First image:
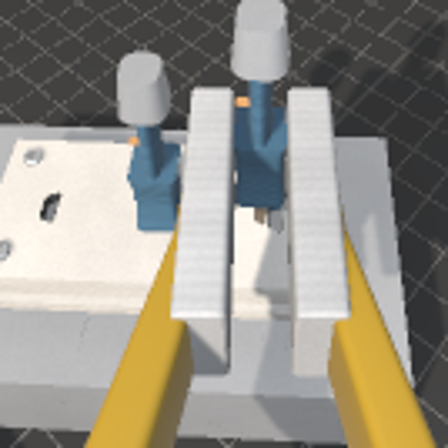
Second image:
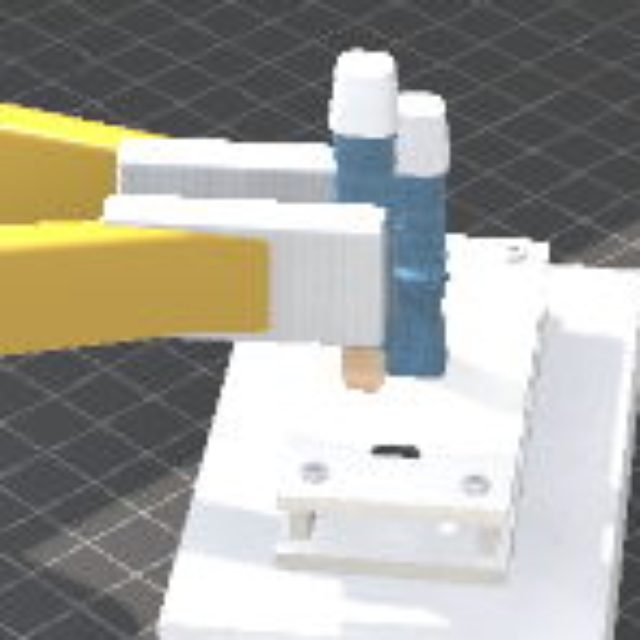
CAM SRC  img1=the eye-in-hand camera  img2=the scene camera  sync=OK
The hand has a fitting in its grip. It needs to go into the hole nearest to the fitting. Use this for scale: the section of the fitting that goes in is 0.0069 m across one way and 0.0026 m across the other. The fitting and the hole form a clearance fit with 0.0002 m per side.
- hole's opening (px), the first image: (275, 215)
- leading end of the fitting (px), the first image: (261, 215)
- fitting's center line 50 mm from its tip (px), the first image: (260, 46)
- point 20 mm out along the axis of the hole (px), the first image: (276, 161)
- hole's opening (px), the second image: (396, 450)
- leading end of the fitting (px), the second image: (363, 389)
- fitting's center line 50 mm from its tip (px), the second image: (365, 106)
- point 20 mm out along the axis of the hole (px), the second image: (397, 339)
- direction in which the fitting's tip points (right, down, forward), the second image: [0.00, 0.93, 0.36]
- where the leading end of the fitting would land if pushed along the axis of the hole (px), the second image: (362, 436)
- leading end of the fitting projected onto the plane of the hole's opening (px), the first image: (261, 237)
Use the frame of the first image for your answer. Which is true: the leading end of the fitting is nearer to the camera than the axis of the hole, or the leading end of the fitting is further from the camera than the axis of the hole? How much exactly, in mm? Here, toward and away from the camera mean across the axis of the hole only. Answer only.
nearer, 5 mm
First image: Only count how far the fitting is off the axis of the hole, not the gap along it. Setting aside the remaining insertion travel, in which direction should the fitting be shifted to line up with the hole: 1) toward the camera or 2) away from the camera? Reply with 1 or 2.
2
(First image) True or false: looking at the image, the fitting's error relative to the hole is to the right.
False
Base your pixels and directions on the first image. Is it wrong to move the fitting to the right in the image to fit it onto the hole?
No
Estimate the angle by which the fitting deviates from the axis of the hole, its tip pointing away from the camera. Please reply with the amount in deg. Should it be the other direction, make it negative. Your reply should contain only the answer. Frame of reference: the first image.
0
